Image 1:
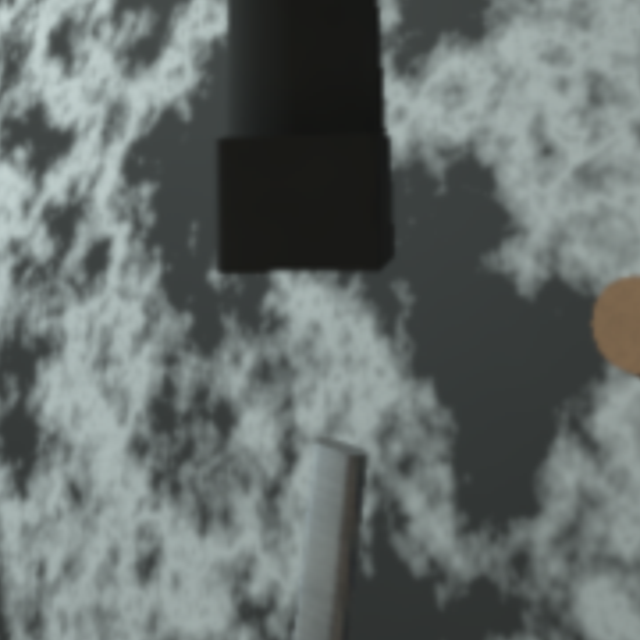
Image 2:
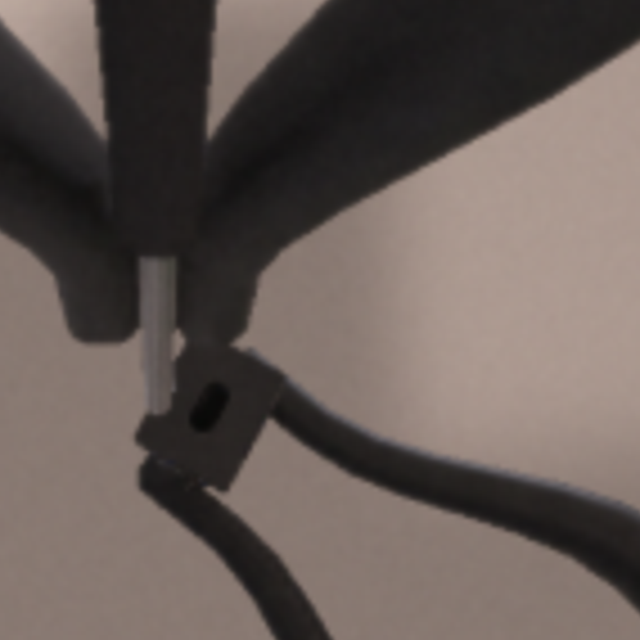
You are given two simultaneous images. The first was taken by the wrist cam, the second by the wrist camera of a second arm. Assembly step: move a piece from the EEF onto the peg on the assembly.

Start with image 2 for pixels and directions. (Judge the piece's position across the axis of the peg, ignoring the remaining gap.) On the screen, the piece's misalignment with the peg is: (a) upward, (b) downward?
(a) upward
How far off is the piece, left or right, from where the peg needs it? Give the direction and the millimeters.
6.5 mm right
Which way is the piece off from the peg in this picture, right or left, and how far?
Right, 6.5 mm
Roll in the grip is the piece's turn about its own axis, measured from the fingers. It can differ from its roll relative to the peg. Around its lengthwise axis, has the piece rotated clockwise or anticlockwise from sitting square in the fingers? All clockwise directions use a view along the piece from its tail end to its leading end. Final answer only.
clockwise
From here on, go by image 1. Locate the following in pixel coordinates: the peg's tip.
(341, 446)
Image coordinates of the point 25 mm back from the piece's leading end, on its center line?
(302, 28)
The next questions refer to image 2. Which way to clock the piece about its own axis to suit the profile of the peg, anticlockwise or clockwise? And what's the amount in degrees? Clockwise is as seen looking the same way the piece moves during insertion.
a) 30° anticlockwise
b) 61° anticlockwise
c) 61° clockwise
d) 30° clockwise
d
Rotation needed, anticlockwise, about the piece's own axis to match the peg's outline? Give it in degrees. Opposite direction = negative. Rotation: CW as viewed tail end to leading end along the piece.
-30
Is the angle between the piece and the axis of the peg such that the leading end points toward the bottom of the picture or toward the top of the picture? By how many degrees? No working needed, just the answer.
down, 7°
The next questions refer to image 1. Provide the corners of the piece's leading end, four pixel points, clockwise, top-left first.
(213, 273), (245, 260), (396, 258), (382, 271)
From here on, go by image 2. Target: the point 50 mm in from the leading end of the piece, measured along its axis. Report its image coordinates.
(219, 439)
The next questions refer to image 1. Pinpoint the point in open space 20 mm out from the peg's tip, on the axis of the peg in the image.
(360, 252)
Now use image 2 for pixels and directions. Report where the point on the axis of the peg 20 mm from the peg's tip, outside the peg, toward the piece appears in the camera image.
(158, 423)
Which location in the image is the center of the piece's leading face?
(209, 407)
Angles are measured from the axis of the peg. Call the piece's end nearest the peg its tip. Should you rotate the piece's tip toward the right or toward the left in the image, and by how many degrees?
Toward the right, 4°
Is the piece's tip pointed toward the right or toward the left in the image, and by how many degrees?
Toward the left, 4°
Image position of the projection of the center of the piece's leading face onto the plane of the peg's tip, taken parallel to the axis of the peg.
(215, 370)
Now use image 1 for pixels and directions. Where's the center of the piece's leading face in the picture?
(309, 265)
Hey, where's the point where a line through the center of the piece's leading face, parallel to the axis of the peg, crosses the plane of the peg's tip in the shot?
(288, 451)
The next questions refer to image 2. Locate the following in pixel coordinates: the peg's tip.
(158, 386)
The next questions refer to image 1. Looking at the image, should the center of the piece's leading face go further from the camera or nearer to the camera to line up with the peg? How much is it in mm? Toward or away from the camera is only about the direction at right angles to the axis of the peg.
further, 4.1 mm
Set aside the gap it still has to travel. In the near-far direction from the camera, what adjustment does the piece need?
Move it farther from the camera.
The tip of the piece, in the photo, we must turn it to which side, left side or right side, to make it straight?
left
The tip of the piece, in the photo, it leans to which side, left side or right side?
right
